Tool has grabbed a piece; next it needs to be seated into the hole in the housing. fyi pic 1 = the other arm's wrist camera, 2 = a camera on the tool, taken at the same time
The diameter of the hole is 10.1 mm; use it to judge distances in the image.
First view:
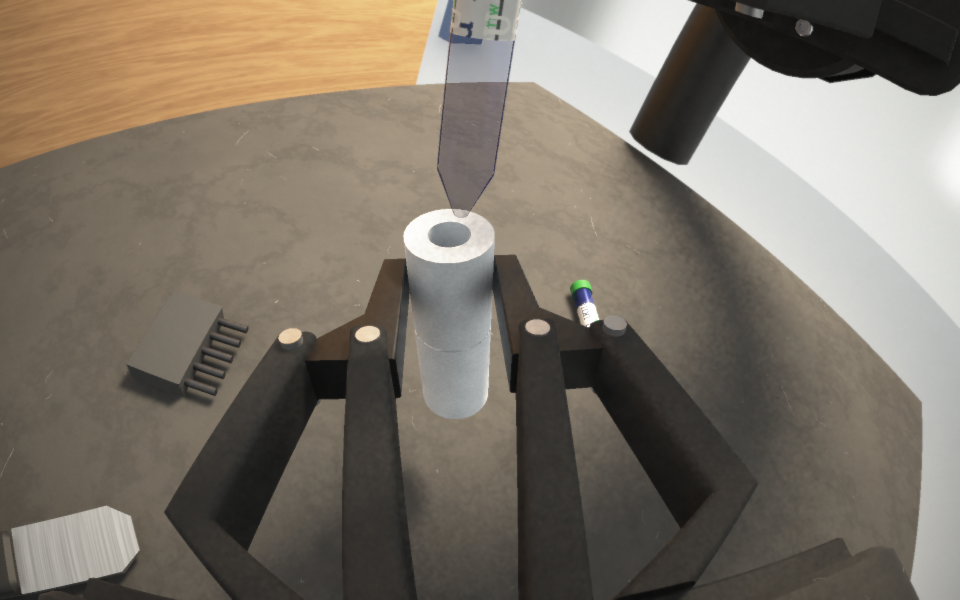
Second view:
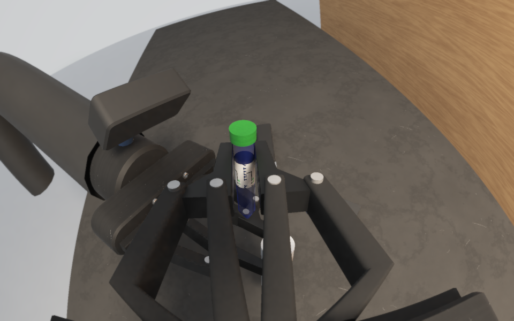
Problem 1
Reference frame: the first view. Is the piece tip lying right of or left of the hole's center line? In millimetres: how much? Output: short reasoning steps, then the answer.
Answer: Tip at x=460, y=214, hole at x=449, y=234
Gap along the axis ≈ 18.4 mm
Pushed straight in, it lands at x=461, y=291
Its miss has a component of 10.9 px right
Scale that way ≈ 4.65 px/mm
Offset = 10.9 / 4.65 = 2.3 mm
=> Right, 2.3 mm
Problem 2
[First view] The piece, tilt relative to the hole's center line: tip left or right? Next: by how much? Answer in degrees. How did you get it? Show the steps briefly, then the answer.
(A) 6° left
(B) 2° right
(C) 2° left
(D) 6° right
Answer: Tip at x=460, y=214
30 mm back along its center line: x=481, y=42
If it were straight, that would be at x=459, y=44
The difference has a component of 22.7 px right
At about 6.88 px/mm, that's 22.7 / 6.88 = 3.3 mm
Its tail end leans asin(3.3 / 30) = 6° that way, so its tip points left
=> A
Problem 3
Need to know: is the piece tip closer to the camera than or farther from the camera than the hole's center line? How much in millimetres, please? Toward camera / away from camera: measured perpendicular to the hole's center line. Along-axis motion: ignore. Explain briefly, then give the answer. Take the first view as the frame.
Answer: The first view: tip at x=460, y=214, hole at x=449, y=234
The second view: tip at x=247, y=217, hole at x=277, y=244
Let g be the gap along the axis, d the offset away from the first view's camera, and s the offset to the right in the first view
s ≈ 2.3 mm
In the first view it looks 3.3 mm out along the axis: 0.81 g + 0.59 d - 0.01 s = 3.3
In the second view it looks -19.0 mm across the axis (right is positive): 0.93 d - 0.37 s = -19.0
Solving: g = 18.3 mm, d = -19.5 mm
=> Closer, 19.5 mm
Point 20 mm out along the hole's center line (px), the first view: x=447, y=156
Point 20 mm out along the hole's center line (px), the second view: x=279, y=223
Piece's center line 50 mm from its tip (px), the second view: x=243, y=152
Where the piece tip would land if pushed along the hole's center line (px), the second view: x=248, y=236
